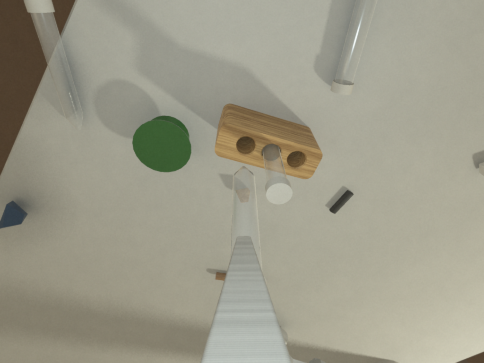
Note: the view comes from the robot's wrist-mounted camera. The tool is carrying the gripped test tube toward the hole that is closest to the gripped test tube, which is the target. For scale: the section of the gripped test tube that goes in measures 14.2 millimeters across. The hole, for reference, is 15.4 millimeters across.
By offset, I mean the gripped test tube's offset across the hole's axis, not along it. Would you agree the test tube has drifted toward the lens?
Yes
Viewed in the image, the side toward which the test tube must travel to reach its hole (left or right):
Right
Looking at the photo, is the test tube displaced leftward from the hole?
Yes
